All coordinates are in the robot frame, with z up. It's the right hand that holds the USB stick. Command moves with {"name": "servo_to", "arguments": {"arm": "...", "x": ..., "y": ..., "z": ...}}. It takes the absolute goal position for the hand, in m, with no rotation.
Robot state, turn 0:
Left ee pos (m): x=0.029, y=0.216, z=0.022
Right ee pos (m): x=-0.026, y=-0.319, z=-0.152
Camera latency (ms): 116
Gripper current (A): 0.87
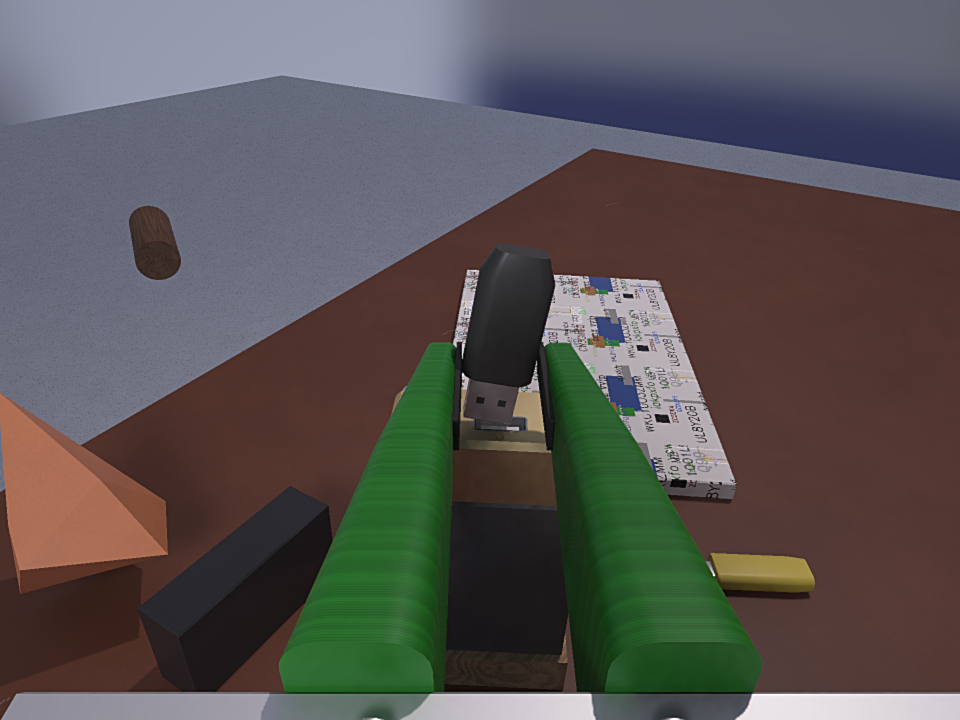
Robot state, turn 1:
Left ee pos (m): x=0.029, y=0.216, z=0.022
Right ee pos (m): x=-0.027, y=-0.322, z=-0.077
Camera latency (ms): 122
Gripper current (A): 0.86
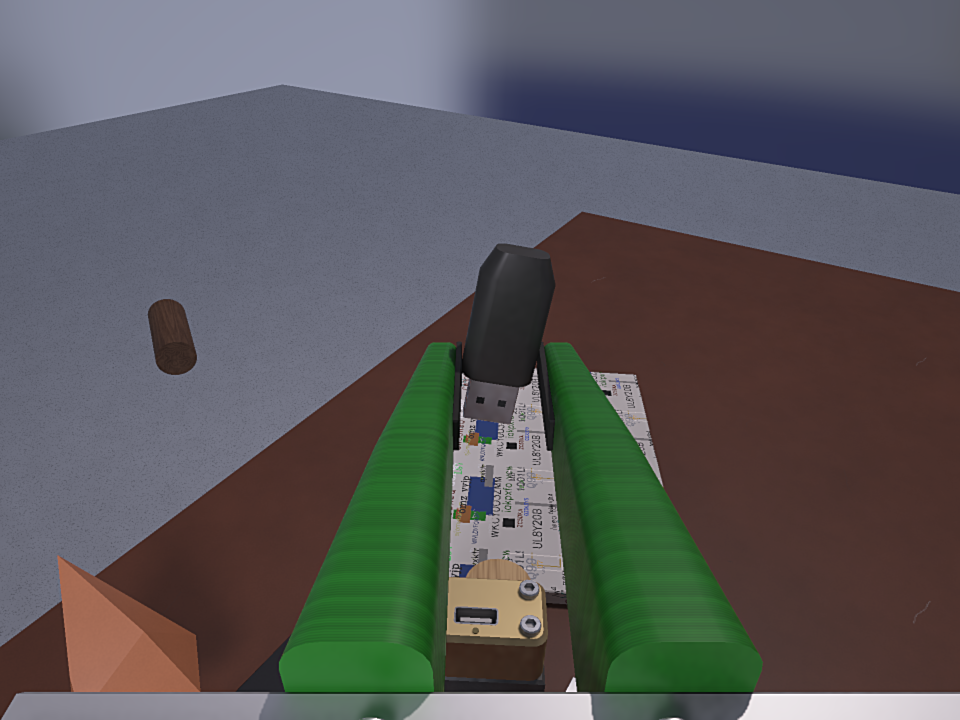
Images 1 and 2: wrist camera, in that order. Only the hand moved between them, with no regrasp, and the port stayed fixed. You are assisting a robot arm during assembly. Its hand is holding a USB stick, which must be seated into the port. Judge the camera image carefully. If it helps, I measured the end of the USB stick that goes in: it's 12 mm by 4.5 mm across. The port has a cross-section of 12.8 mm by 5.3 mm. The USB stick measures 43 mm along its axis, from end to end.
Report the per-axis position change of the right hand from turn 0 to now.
x=-0.001, y=-0.003, z=0.075

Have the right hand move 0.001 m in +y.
{"name": "servo_to", "arguments": {"arm": "right", "x": -0.027, "y": -0.321, "z": -0.077}}

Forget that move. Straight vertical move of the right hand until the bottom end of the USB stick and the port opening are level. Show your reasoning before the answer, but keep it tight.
Now at x=-0.027, y=-0.322, z=-0.077
Move by x=0.000, y=0.000, z=-0.077
x: -0.027 + 0.000 = -0.027
y: -0.322 + 0.000 = -0.322
z: -0.077 - 0.077 = -0.154
Answer: {"name": "servo_to", "arguments": {"arm": "right", "x": -0.027, "y": -0.322, "z": -0.154}}
